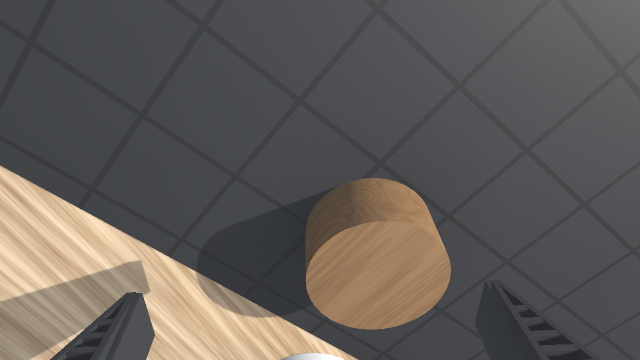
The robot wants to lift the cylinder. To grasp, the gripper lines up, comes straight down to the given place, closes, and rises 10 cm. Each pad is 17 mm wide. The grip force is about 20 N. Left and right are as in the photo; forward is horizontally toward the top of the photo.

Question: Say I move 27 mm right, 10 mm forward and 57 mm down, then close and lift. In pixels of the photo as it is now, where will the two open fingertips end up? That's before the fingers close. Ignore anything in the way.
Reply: [261, 177] and [501, 170]

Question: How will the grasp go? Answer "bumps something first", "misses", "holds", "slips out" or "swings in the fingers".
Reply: misses

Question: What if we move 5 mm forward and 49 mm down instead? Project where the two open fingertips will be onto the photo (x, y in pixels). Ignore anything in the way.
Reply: [187, 201] and [435, 194]

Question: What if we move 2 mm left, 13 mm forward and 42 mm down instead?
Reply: [172, 194] and [437, 186]

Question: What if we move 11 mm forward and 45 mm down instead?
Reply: [182, 193] and [441, 186]
